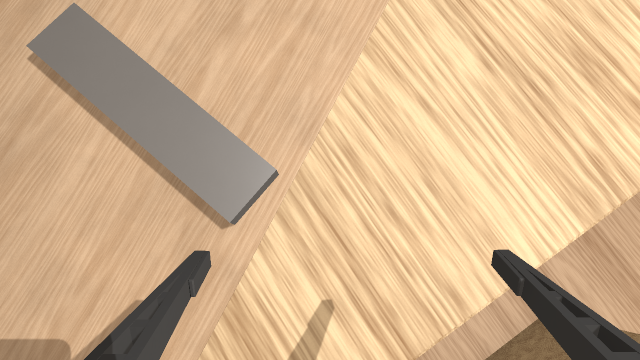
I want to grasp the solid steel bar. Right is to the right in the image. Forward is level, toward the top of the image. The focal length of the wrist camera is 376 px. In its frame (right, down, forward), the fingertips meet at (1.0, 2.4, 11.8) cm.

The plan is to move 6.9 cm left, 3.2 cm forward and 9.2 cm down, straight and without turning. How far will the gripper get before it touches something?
All the way
